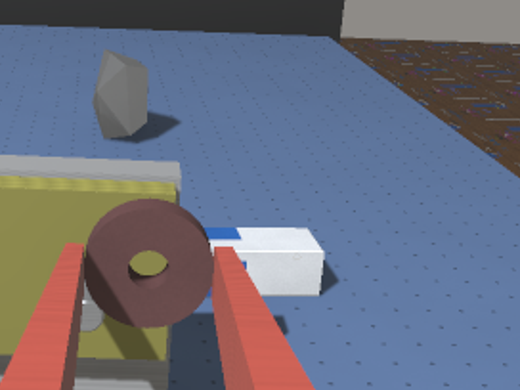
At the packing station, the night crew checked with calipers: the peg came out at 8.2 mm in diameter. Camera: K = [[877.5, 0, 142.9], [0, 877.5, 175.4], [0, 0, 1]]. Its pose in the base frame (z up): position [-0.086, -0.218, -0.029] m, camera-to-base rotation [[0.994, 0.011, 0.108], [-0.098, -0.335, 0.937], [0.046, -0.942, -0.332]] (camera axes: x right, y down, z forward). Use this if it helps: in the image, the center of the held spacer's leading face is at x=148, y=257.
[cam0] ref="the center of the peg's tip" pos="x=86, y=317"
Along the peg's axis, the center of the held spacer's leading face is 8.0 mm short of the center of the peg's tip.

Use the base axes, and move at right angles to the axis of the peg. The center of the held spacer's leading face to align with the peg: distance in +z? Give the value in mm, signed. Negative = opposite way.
-19
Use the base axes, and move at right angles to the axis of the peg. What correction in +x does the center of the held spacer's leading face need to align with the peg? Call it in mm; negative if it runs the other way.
-13
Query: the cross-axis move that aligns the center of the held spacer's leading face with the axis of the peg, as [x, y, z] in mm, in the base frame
[-13.3, 1.2, -19.4]
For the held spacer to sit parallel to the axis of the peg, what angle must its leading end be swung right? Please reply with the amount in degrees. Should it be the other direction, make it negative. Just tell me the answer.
0
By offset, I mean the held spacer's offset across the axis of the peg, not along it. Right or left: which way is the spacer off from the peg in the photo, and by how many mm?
Right, 13 mm
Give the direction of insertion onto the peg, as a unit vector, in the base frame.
[0.09, 1.00, 0.00]
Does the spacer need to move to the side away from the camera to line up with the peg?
Yes
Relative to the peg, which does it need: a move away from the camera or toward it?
away
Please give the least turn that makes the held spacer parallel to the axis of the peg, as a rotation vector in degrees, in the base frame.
[1, 0, 0]
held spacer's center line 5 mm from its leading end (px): x=148, y=266
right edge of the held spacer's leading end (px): x=211, y=260
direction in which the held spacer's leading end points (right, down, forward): [-0.01, -0.31, 0.95]
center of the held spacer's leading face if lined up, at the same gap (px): x=84, y=334
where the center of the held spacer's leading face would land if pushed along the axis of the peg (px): x=147, y=242
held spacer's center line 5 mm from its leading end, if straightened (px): x=148, y=267
